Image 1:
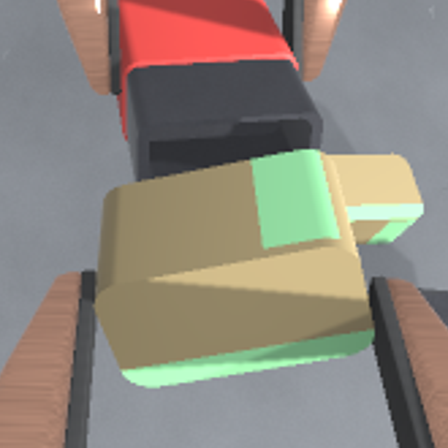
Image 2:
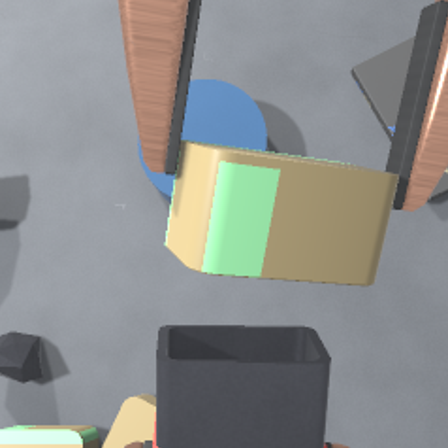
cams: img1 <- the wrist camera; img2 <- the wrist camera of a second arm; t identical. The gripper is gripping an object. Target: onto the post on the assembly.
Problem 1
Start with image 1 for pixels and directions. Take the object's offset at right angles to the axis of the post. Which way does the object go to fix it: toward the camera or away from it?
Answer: Away from the camera, 3 mm.
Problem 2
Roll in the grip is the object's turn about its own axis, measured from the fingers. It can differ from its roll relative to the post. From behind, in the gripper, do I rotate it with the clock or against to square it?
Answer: with
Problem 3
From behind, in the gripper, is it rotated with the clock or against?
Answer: against
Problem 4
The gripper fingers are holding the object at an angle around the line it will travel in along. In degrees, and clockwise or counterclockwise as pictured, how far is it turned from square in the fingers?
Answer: 16 degrees, counterclockwise
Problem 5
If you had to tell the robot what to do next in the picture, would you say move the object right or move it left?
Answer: I'd say move it right.
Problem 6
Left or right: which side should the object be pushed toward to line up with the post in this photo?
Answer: right
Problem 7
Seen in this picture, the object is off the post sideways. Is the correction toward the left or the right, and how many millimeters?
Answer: Toward the right, 4 mm
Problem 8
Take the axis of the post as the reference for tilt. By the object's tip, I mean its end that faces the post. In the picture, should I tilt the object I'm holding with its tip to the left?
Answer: Yes
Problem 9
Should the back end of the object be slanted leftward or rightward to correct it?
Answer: It should be slanted rightward.
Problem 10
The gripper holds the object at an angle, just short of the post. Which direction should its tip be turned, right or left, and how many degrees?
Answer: Left, 8 degrees
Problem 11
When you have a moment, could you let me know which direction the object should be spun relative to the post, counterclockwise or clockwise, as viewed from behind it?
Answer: Clockwise
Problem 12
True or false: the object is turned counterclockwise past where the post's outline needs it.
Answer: True
